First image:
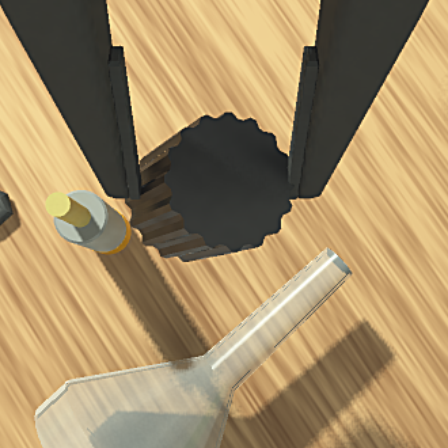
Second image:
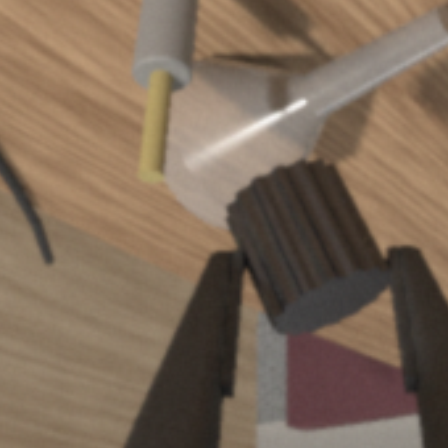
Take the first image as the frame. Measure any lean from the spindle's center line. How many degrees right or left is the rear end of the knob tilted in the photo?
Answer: 22° right.
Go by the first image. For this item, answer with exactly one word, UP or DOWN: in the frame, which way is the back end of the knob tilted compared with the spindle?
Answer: UP
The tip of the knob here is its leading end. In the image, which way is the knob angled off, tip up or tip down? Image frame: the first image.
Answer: Tip down
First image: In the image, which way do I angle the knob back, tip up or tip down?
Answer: Tip up
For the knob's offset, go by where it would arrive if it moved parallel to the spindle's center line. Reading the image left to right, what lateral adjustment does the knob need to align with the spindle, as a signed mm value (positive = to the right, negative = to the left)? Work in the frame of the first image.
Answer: -25.7 mm
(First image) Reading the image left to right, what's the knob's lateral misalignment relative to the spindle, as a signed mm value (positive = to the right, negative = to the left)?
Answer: +25.7 mm
